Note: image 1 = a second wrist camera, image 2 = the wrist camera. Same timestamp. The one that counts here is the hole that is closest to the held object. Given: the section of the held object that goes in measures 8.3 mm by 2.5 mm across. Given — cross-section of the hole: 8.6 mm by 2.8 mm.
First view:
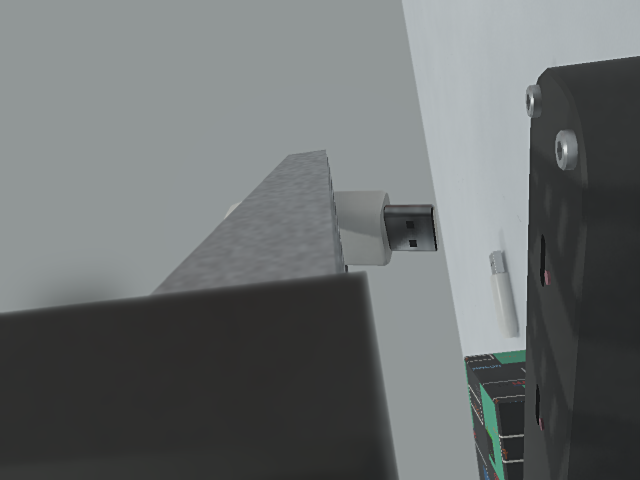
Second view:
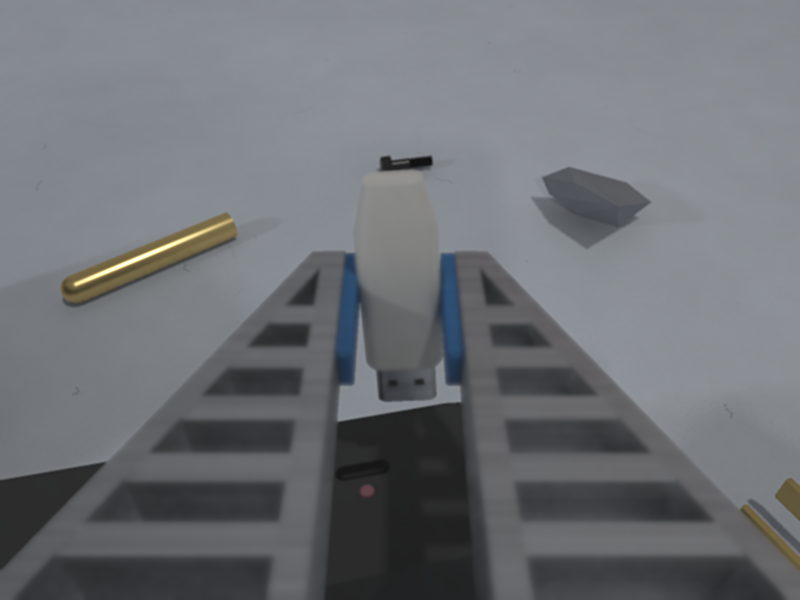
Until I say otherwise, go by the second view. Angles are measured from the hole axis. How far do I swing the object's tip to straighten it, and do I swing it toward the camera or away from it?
10°, away from the camera

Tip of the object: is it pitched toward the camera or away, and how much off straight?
Toward, 10°

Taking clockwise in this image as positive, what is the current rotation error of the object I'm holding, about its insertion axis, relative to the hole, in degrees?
+12°

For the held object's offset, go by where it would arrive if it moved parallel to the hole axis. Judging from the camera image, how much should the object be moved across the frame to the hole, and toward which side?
7.2 mm toward the left

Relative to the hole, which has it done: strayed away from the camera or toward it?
away

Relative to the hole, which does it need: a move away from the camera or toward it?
toward

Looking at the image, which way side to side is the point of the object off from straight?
Right
